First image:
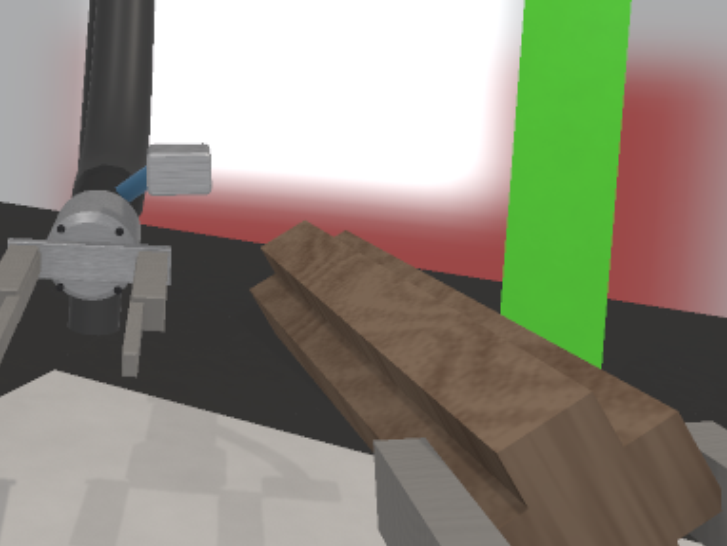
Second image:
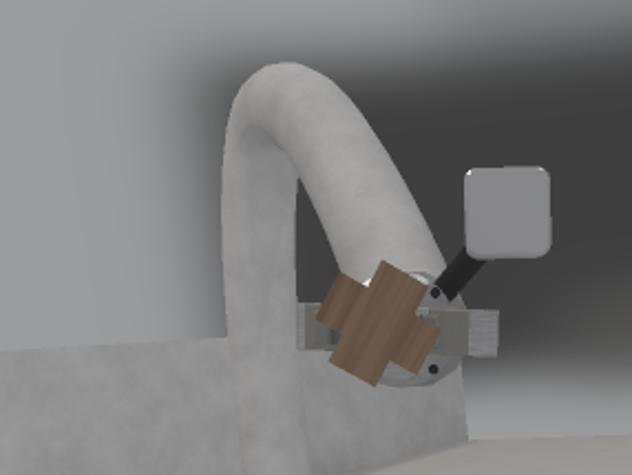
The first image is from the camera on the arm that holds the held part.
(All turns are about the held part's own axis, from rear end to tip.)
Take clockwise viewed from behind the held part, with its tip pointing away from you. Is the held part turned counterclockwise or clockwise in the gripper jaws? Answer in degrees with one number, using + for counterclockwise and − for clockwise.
27

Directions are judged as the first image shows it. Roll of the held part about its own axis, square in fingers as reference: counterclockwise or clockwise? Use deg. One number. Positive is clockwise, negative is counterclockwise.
-27

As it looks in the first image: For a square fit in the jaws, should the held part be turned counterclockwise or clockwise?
Clockwise

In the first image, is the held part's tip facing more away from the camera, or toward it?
Away
